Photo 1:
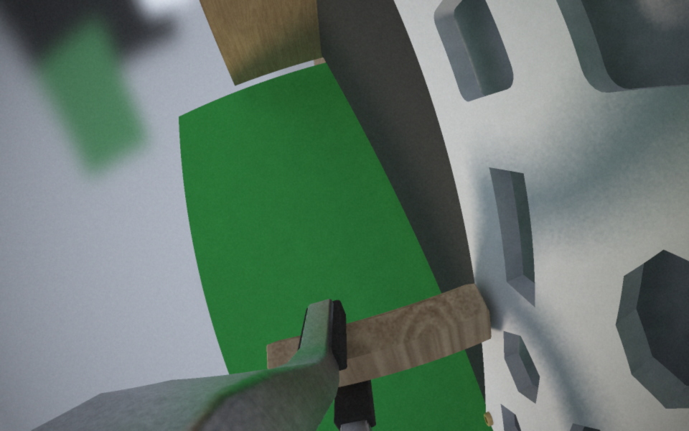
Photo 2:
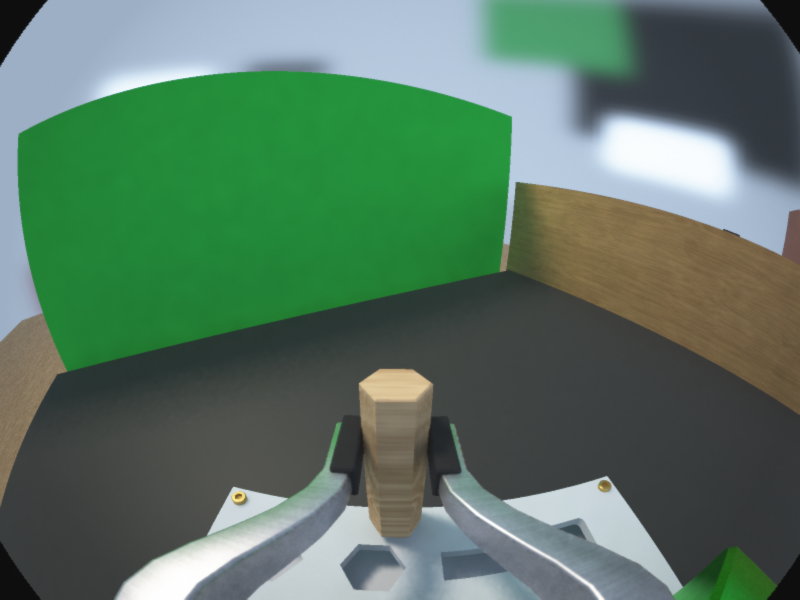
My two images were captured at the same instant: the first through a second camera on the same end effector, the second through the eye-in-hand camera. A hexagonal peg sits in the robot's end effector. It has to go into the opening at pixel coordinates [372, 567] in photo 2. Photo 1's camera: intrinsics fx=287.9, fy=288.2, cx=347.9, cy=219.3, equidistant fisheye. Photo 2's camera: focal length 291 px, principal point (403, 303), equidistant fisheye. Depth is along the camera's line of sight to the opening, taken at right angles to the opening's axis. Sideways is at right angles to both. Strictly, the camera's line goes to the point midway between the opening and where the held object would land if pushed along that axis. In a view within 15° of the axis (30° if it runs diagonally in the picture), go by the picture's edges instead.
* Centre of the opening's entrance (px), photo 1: (519, 366)
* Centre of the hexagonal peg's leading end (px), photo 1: (479, 309)
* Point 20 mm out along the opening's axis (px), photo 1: (434, 401)
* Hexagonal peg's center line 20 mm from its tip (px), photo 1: (403, 337)
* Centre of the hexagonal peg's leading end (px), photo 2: (395, 520)
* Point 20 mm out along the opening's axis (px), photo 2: (368, 536)
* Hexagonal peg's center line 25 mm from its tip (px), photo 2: (395, 471)
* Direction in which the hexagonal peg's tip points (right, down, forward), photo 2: [-0.02, 0.97, 0.24]
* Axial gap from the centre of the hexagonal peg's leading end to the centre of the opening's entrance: 2.2 mm
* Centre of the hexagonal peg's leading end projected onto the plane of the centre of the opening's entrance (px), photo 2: (395, 523)
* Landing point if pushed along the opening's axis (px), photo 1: (487, 306)
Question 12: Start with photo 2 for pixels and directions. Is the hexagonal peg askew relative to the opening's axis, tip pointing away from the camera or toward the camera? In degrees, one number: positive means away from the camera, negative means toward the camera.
0
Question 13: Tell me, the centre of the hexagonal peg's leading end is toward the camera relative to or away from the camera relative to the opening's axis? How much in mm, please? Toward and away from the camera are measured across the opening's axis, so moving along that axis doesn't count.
16.5 mm away
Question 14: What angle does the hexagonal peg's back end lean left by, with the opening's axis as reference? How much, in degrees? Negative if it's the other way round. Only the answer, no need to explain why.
0
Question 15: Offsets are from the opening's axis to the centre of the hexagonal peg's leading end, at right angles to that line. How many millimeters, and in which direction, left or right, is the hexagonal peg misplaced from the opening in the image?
7.5 mm, right
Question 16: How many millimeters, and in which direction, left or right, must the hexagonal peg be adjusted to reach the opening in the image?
7.5 mm, left
